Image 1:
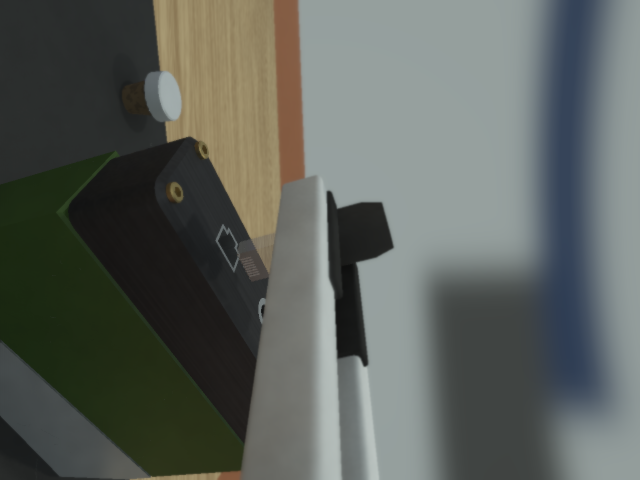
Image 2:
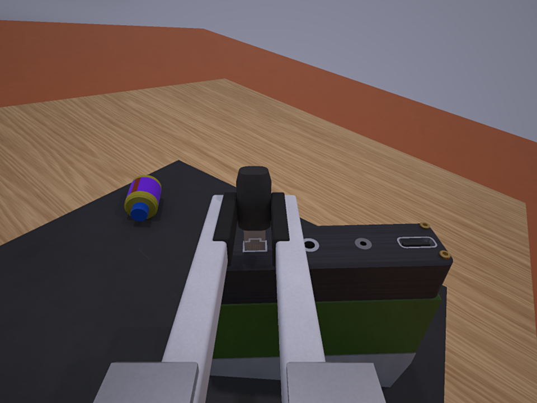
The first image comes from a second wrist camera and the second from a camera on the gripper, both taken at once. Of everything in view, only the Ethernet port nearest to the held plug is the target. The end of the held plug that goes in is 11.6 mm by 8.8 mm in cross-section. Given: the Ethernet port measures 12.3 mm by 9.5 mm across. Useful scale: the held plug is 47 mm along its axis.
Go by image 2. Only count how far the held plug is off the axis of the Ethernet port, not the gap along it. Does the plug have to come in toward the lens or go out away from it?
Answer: out
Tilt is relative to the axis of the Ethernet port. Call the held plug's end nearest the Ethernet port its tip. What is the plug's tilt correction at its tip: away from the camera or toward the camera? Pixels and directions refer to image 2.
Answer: The tip needs 6° away from the camera.
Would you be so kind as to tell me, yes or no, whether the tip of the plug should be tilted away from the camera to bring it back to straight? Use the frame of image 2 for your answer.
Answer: Yes
